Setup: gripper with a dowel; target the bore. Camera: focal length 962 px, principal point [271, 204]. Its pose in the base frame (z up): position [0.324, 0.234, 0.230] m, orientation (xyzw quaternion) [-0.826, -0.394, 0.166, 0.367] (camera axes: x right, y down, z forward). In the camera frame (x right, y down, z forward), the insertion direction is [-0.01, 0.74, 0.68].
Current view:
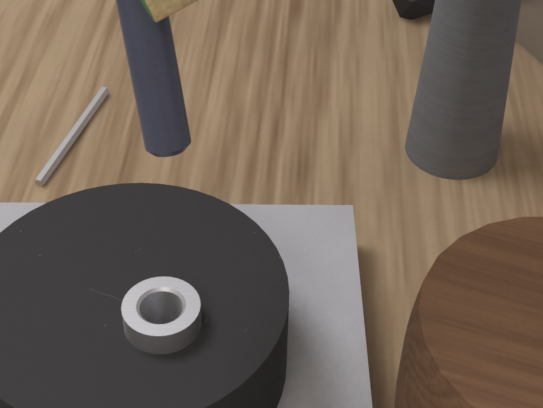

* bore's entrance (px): [161, 305]
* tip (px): [169, 150]
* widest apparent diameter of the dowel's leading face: 34 px
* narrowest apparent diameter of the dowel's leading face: 11 px
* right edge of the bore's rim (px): [182, 303]
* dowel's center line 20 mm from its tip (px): [151, 57]
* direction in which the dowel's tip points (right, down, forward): [0.13, 0.91, 0.40]
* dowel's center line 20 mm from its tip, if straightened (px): [163, 70]
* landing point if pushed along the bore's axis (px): [181, 310]
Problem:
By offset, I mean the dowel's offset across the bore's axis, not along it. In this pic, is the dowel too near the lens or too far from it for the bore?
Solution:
Too near
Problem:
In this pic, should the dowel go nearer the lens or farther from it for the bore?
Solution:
Farther
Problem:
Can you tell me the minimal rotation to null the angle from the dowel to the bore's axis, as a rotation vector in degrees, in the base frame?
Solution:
[5, 20, 0]
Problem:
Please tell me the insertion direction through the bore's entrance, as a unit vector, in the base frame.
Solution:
[0.00, 0.00, -1.00]
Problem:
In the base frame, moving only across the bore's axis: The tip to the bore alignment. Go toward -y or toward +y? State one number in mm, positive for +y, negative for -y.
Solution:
-3
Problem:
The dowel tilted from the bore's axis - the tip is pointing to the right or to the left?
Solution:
right
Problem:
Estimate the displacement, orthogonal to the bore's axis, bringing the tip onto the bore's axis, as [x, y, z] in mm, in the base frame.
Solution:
[-4.4, -2.9, 0.0]
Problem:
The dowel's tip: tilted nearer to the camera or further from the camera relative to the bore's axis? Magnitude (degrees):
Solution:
20° nearer
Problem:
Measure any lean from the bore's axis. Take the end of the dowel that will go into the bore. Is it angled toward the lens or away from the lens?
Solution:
Toward the lens
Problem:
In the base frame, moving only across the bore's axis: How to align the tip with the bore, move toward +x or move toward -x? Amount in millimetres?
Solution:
4 mm -x
